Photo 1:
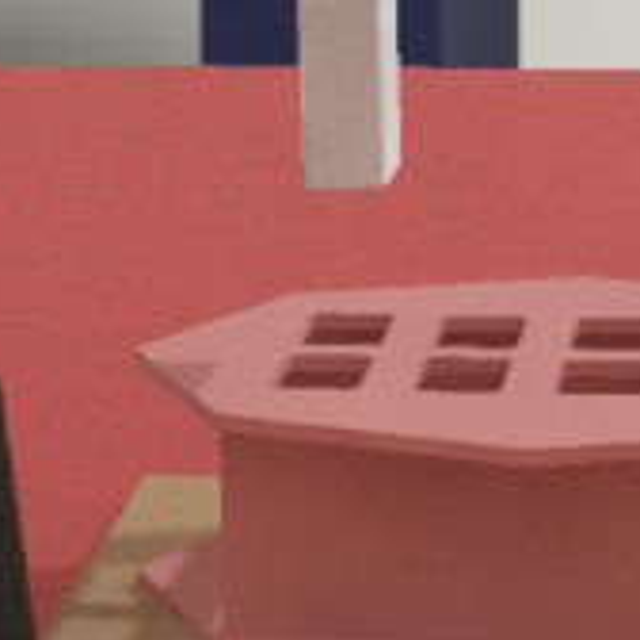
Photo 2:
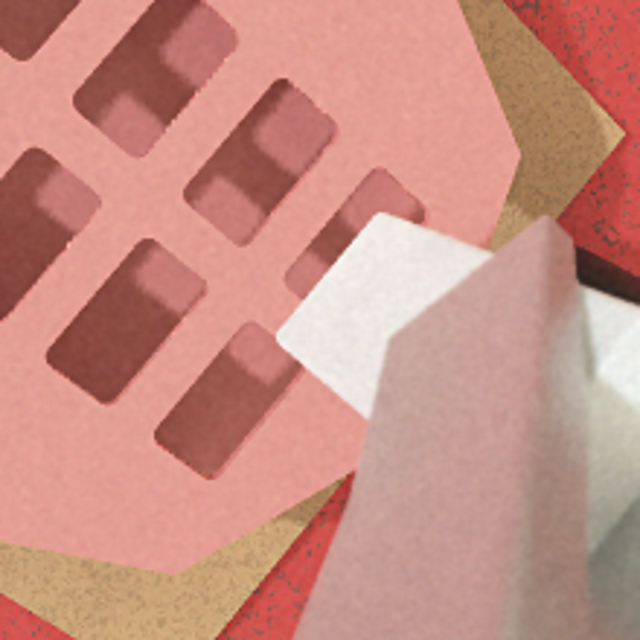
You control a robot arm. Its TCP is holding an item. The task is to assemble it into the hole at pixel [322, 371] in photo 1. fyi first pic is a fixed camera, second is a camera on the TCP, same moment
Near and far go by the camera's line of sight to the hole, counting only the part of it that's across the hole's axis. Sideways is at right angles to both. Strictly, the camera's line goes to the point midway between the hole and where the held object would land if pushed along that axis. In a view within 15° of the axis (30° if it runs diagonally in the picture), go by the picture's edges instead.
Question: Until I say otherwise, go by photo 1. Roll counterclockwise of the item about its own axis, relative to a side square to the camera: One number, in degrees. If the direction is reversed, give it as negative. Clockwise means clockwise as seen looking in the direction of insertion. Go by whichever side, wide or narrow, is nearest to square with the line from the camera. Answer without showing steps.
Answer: -7

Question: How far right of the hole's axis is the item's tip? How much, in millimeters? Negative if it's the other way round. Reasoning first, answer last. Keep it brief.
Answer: Tip at (353, 177), hole at (322, 371)
Gap along the axis ≈ 24.7 mm
Pushed straight in, it lands at (352, 360)
Its miss has a component of 30.4 px right
Scale that way ≈ 7.4 px/mm
Offset = 30.4 / 7.4 = 4.1 mm
Final answer: 4.1

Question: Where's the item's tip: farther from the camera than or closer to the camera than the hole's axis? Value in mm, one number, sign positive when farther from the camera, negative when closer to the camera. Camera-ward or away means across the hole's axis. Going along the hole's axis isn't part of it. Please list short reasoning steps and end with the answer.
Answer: Photo 1: tip at (353, 177), hole at (322, 371)
Photo 2: tip at (356, 299), hole at (358, 247)
Let g be the gap along the axis, d the offset away from photo 1's camera, and s the offset to the right in photo 1
s ≈ 4.1 mm
In photo 1 it looks 25.6 mm out along the axis: 0.98 g + 0.2 d = 25.6
In photo 2 it looks 6.2 mm across the axis (down is positive): 0.98 d - 0.21 s = 6.2
Solving: g = 24.7 mm, d = 7.2 mm
Final answer: 7.2

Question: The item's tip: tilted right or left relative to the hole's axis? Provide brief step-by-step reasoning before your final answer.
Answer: Tip at (353, 177)
20 mm back along its center line: (347, 24)
If it were straight, that would be at (354, 24)
The difference has a component of 6.8 px left
At about 7.55 px/mm, that's 6.8 / 7.55 = 0.9 mm
Its back end leans asin(0.9 / 20) = 3° that way, so its tip points right
Final answer: Right
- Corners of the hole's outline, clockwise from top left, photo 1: (287, 354), (375, 355), (358, 390), (266, 388)
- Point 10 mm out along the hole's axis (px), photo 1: (322, 297)
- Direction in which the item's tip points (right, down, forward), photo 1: [0.06, 0.94, 0.35]
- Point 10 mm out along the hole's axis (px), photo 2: (378, 255)
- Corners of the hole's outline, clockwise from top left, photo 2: (377, 161), (434, 215), (339, 331), (278, 280)
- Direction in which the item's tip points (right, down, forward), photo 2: [-0.39, -0.24, 0.89]
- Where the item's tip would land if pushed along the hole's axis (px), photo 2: (308, 273)

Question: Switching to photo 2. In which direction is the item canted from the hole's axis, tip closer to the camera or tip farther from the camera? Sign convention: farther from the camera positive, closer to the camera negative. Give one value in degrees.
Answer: -2

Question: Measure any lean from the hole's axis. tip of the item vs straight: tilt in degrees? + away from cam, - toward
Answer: -2°
